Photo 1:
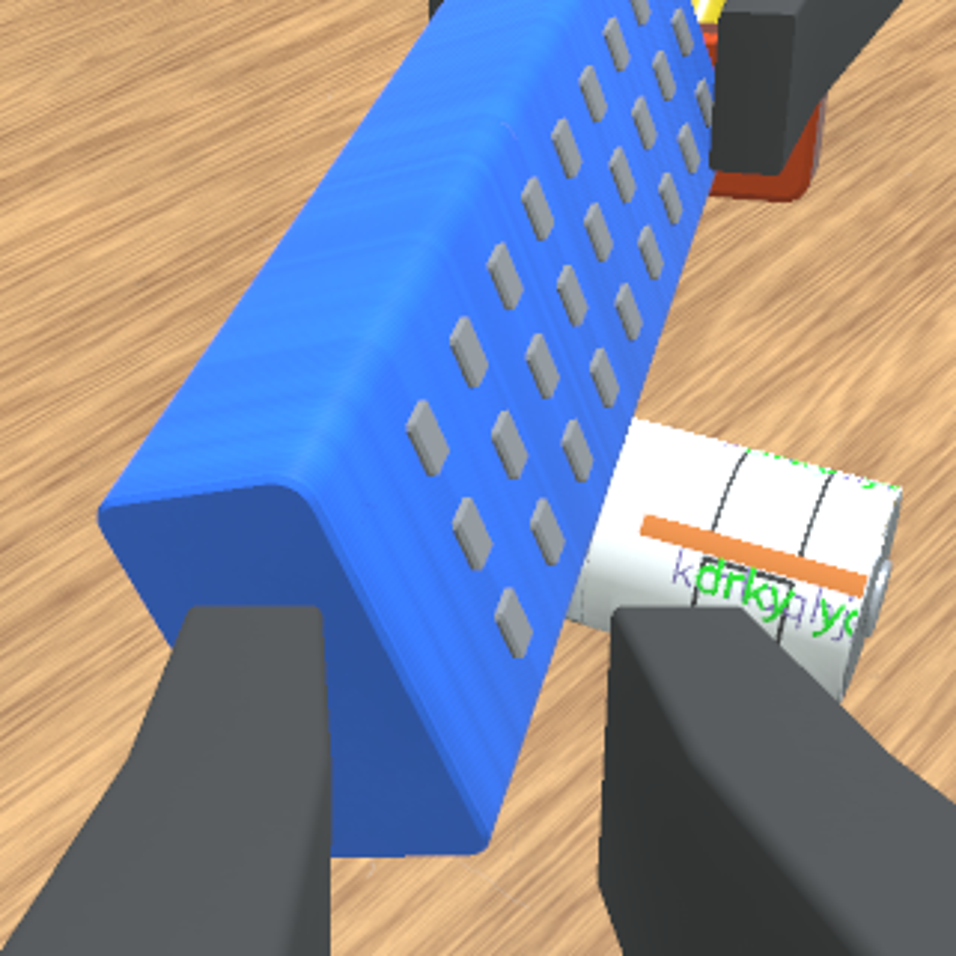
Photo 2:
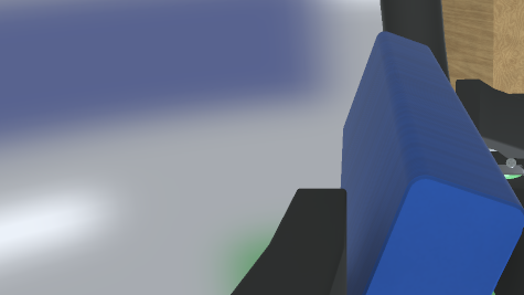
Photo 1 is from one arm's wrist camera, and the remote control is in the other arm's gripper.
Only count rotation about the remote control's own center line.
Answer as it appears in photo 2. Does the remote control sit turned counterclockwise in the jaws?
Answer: no

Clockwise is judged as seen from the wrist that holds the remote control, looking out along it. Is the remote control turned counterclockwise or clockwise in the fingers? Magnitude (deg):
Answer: clockwise, 19 degrees

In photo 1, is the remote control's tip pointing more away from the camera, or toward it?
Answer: toward

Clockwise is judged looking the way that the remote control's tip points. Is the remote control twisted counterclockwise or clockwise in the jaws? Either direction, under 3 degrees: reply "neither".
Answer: clockwise

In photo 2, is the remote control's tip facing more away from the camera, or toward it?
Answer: away
